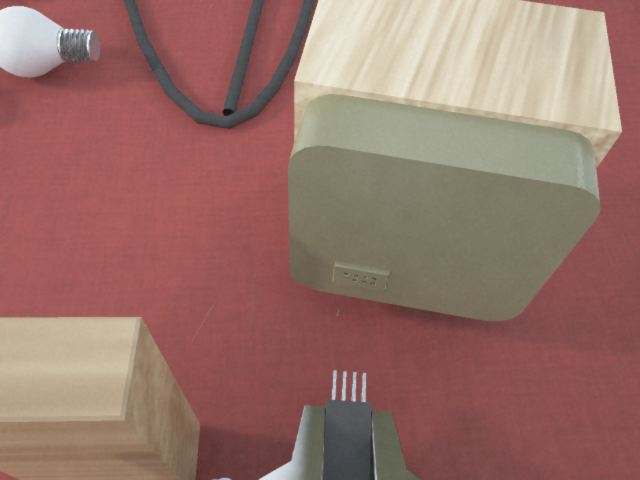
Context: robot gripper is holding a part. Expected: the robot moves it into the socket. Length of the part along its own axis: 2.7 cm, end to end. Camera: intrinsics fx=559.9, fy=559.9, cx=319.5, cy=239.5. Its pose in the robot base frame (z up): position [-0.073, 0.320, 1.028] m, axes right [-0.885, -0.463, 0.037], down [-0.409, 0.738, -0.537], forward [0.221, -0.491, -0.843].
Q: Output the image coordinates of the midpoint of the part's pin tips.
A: [349, 373]

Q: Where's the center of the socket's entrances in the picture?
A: [360, 279]

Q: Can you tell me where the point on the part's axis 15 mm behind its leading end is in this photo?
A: [346, 433]

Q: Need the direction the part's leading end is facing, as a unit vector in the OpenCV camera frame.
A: [0.07, -0.87, 0.50]

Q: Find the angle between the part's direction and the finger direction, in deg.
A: 34

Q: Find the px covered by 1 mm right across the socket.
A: 3.7

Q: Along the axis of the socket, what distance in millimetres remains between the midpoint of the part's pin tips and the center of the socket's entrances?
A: 24.1 mm

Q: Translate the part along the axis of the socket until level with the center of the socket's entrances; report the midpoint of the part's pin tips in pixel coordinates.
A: [362, 292]

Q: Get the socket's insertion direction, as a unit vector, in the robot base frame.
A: [0.30, -0.95, 0.00]

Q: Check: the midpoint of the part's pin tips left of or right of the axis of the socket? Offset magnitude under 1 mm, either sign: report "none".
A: Right

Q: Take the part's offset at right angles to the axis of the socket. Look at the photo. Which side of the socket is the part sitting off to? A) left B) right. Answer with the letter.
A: B

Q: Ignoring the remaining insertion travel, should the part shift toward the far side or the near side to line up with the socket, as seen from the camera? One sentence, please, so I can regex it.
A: It should shift toward the near side.

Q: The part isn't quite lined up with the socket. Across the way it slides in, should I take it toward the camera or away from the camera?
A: toward

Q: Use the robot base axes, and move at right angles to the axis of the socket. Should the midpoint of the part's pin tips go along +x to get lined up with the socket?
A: Yes

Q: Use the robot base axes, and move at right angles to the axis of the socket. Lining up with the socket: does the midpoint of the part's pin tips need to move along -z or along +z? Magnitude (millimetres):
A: 7.5 mm +z

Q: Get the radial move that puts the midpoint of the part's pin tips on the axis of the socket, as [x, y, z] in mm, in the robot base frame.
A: [1.3, 0.4, 7.5]

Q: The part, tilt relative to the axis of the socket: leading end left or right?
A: Left

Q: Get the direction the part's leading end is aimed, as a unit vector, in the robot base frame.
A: [0.40, -0.91, 0.05]

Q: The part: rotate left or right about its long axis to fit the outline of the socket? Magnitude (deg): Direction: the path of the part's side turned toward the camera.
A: 0°

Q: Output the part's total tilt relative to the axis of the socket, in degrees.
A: 7
